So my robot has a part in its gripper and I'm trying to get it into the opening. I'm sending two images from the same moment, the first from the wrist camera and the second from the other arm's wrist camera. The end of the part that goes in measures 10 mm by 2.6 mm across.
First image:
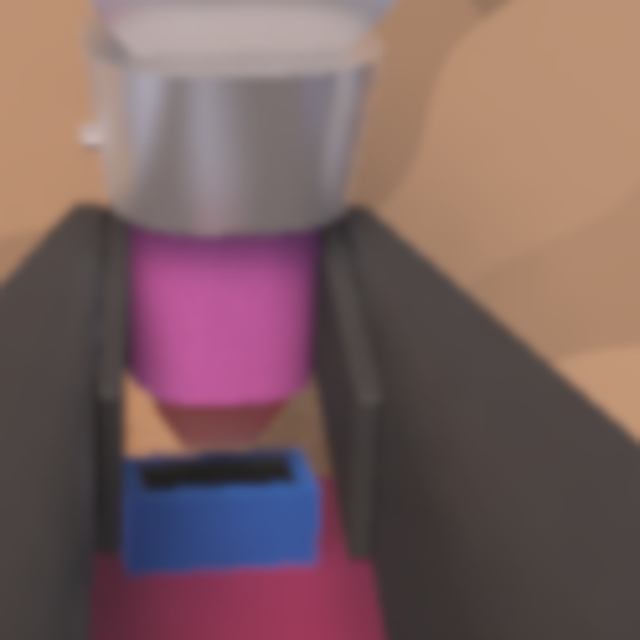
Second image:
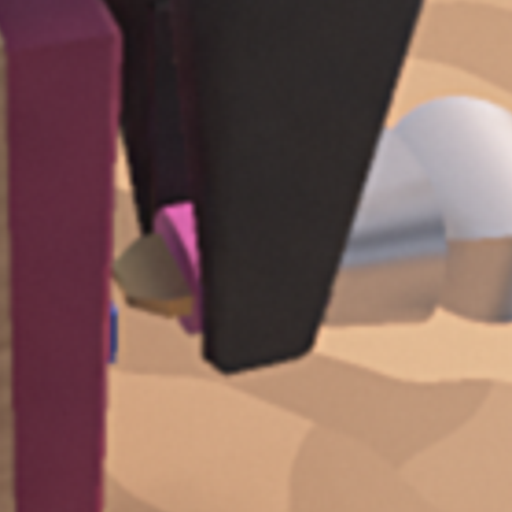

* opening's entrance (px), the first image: x=216, y=473
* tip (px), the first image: x=217, y=443
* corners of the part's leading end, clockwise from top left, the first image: x=181, y=440, x=249, y=437, x=252, y=445, x=184, y=449
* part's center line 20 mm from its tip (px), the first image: x=224, y=196
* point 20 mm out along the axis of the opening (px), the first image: x=223, y=229
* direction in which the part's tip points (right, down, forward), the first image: [0.00, 0.94, 0.33]
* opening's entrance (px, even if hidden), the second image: x=95, y=290
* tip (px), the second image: x=119, y=284
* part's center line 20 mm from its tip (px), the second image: x=296, y=247
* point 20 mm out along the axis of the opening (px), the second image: x=274, y=252
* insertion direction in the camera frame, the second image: [-0.95, 0.20, -0.26]
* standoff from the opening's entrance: 3 mm
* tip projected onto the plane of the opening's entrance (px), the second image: x=95, y=289
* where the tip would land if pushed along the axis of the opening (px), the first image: x=216, y=473

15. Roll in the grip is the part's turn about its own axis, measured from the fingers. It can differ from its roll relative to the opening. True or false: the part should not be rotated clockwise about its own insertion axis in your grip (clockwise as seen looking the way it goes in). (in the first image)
False

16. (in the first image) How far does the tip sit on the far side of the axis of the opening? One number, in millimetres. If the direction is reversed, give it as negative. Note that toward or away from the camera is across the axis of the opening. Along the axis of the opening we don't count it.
0

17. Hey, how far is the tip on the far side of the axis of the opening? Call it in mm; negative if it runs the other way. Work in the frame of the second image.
0
